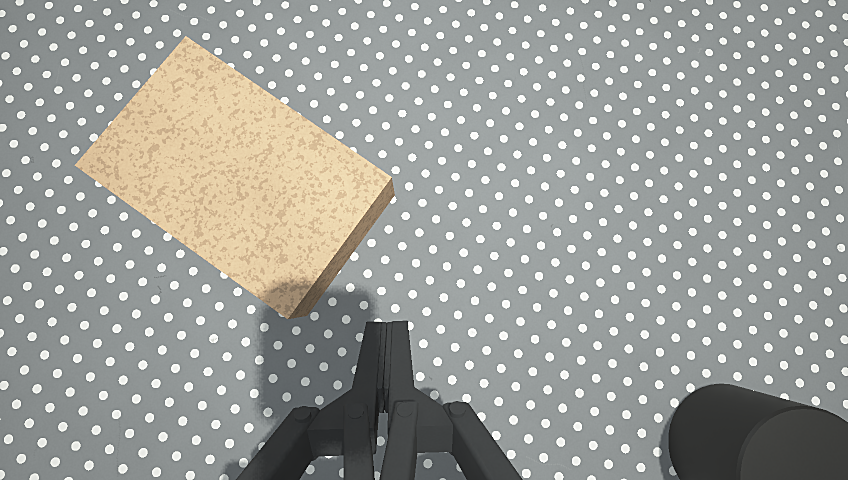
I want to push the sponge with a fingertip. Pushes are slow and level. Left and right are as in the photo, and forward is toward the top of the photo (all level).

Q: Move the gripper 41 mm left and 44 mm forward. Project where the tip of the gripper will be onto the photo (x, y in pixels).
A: [283, 219]

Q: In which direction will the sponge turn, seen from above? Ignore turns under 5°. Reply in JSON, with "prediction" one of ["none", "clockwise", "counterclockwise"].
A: {"prediction": "none"}

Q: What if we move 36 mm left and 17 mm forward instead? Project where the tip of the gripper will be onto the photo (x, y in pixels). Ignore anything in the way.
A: [295, 287]

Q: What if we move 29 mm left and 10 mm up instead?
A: [302, 336]
